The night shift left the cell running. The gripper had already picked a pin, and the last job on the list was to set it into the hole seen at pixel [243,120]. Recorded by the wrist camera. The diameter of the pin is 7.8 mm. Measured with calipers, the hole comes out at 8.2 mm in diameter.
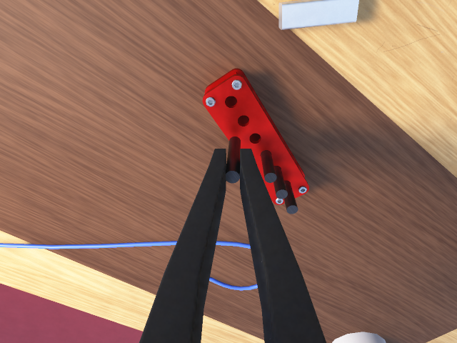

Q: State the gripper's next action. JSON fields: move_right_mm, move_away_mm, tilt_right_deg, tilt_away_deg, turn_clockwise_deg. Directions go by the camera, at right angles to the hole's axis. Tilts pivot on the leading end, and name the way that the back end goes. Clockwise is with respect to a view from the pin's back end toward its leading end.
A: {"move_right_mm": 6.5, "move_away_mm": -11.0, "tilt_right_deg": 2, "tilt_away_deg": 3, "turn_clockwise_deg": 0}
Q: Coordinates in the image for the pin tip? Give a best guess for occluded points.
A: [234, 141]
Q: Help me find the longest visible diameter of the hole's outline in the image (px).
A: 12
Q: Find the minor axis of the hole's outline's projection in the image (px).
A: 11
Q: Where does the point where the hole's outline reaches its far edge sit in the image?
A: [243, 126]
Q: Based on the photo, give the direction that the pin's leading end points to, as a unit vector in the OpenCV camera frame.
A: [0.05, -0.50, 0.87]
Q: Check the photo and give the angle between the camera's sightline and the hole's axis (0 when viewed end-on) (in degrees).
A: 22
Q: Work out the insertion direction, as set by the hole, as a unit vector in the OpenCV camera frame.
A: [0.01, -0.54, 0.84]
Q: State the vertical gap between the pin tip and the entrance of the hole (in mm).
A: 9
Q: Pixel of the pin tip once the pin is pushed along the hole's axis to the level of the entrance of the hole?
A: [234, 136]
